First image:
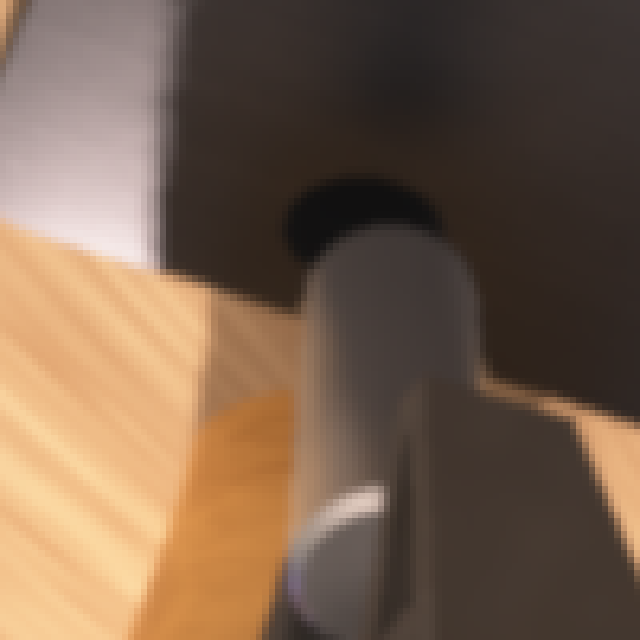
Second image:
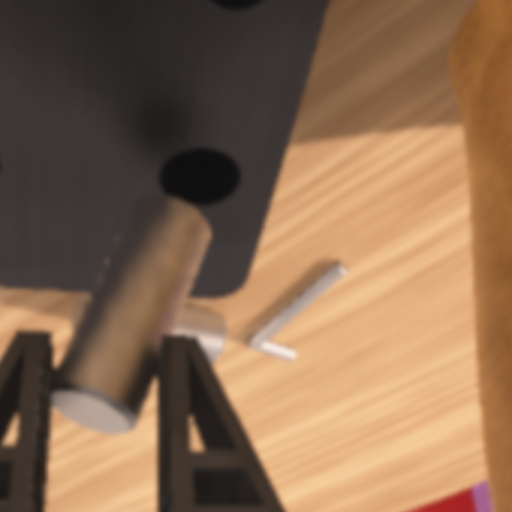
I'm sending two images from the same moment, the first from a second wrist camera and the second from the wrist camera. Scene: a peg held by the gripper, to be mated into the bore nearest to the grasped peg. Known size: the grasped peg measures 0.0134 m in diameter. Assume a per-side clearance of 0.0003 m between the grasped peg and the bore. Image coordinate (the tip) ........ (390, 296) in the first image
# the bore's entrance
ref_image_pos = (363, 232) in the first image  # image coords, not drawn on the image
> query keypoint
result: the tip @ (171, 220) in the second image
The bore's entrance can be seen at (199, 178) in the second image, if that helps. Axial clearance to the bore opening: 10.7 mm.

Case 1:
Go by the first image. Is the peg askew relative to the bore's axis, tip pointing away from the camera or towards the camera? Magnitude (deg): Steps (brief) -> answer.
If it were straight, the peg would be seen about 50° from end-on
It's seen about 30° from end-on
Its rear end leans 50 - 30 = 20° towards the camera, so its tip points away from the camera
Answer: Away, 20°
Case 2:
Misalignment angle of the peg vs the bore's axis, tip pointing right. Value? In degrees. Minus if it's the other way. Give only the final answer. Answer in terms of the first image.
-2
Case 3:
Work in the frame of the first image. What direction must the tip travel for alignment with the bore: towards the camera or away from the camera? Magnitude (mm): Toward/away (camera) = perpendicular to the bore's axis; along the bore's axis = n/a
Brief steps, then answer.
The first image: tip at (390, 296), bore at (363, 232)
The second image: tip at (171, 220), bore at (199, 178)
Let g be the gap along the axis, d the offset away from the first image's camera, and s the offset to the right in the first image
s ≈ 2.5 mm
In the first image it looks 4.9 mm out along the axis: 0.74 g + 0.67 d - 0.01 s = 4.9
In the second image it looks -4.9 mm across the axis (right is positive): 0.98 d - 0.21 s = -4.9
Solving: g = 10.7 mm, d = -4.5 mm
Answer: Away, 4.5 mm
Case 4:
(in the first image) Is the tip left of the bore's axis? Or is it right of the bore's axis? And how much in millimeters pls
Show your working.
Tip at (390, 296), bore at (363, 232)
Gap along the axis ≈ 10.7 mm
Pushed straight in, it lands at (395, 198)
Its miss has a component of 29.9 px right
Scale that way ≈ 11.83 px/mm
Offset = 29.9 / 11.83 = 2.5 mm
Answer: Right, 2.5 mm
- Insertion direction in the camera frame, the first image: [0.02, -0.80, 0.60]
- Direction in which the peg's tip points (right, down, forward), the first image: [-0.03, -0.54, 0.84]
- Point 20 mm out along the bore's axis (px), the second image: (206, 269)
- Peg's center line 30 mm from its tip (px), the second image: (103, 380)
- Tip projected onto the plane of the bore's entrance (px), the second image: (170, 173)
